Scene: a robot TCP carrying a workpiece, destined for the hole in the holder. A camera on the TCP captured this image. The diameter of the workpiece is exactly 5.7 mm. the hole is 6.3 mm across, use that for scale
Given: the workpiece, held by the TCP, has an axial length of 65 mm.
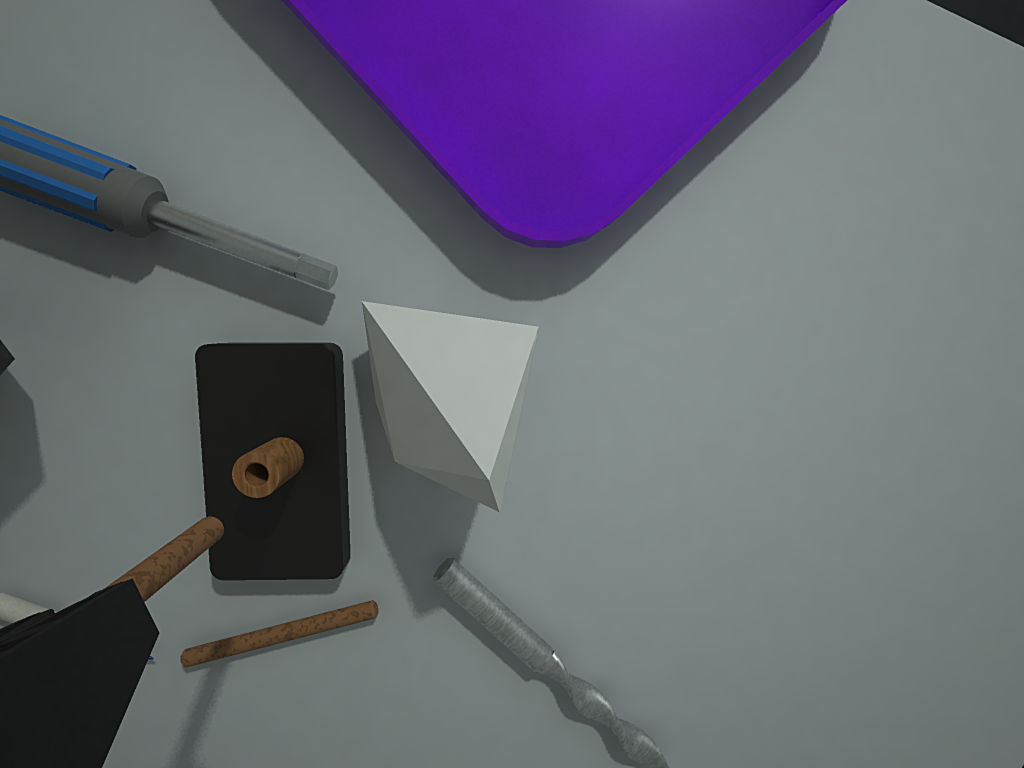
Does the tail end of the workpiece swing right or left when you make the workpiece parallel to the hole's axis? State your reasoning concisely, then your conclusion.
Tip at [211, 528]
20 mm back along its center line: [160, 567]
If it were straight, that would be at [154, 570]
The difference has a component of 6.0 px right
At about 5.67 px/mm, that's 6.0 / 5.67 = 1.1 mm
Its tail end leans asin(1.1 / 20) = 3° that way, so its tip points left
Final answer: left
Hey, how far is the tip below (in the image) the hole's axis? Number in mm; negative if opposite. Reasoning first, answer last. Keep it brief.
Tip at [211, 528], hole at [255, 475]
Gap along the axis ≈ 30.4 mm
Pushed straight in, it lands at [269, 485]
Its miss has a component of 10.5 px down in the image
Scale that way ≈ 3.64 px/mm
Offset = 10.5 / 3.64 = 2.9 mm
Final answer: 2.9
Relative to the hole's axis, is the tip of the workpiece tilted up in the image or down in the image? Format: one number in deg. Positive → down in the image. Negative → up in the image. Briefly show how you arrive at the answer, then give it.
Tip at [211, 528]
20 mm back along its center line: [160, 567]
If it were straight, that would be at [154, 570]
The difference has a component of 2.2 px up in the image
At about 5.34 px/mm, that's 2.2 / 5.34 = 0.4 mm
Its tail end leans asin(0.4 / 20) = 1° that way, so its tip points down in the image
Final answer: 1
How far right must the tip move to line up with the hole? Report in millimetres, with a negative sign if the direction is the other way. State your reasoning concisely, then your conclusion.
Tip at [211, 528], hole at [255, 475]
Gap along the axis ≈ 30.4 mm
Pushed straight in, it lands at [269, 485]
Its miss has a component of 13.5 px right
Scale that way ≈ 3.78 px/mm
Offset = 13.5 / 3.78 = 3.6 mm
Final answer: -3.6
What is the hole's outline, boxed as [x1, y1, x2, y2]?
[243, 463, 267, 486]
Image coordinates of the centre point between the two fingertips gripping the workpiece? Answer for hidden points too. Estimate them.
[89, 626]
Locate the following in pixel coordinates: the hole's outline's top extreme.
[255, 463]
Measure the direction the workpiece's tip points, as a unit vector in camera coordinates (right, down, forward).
[-0.08, -0.10, 0.99]
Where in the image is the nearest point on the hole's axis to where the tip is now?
[194, 515]
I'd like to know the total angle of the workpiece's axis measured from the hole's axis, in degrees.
3 degrees
